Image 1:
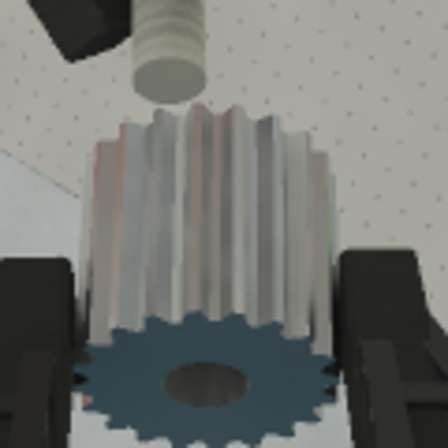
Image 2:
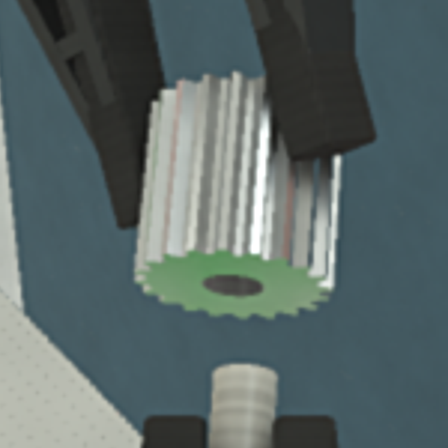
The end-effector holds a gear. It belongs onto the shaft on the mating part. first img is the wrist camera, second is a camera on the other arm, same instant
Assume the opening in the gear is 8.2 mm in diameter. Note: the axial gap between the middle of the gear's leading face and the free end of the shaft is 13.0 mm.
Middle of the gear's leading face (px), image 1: (209, 183)
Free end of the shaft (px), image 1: (169, 81)
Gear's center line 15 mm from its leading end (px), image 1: (207, 307)
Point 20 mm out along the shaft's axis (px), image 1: (171, 239)
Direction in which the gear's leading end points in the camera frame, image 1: [0.01, -0.82, 0.58]
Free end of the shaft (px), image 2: (245, 375)
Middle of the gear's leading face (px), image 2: (233, 285)
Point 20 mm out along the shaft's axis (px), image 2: (255, 227)
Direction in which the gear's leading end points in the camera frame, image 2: [-0.08, 0.96, -0.28]
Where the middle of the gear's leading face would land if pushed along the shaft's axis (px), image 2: (226, 381)
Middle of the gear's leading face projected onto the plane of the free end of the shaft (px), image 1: (206, 82)
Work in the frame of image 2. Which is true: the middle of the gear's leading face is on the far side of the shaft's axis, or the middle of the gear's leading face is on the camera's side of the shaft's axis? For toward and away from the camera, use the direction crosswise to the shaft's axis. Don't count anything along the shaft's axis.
Far side
